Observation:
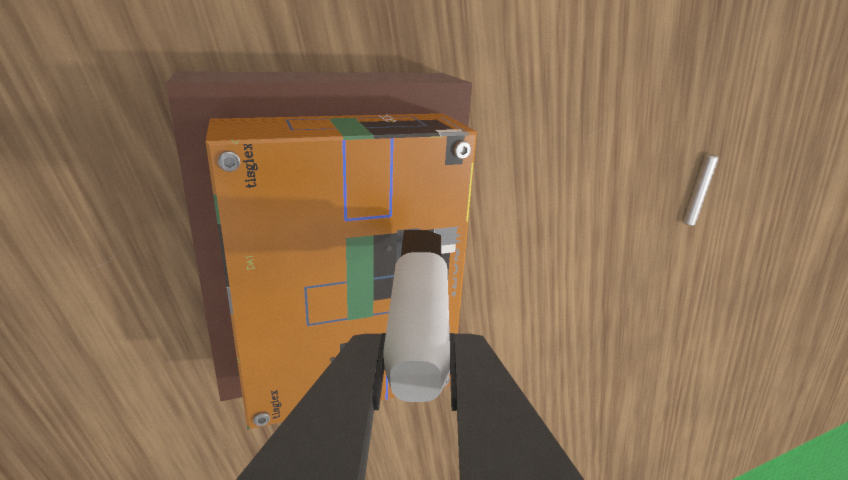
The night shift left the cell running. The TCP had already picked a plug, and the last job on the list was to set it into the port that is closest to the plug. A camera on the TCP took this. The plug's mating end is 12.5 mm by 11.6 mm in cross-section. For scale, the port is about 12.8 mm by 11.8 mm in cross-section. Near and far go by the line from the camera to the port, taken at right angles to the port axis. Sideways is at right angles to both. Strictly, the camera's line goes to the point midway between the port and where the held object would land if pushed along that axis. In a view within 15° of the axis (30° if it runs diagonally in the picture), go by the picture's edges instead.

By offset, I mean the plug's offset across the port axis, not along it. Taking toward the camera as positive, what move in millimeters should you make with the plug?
-5.9 mm
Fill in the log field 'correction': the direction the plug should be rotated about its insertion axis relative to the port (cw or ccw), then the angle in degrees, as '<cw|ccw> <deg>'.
cw 5
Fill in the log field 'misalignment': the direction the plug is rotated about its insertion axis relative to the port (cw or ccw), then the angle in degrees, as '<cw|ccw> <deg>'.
ccw 5
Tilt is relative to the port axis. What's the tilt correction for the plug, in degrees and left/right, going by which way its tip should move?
20° left
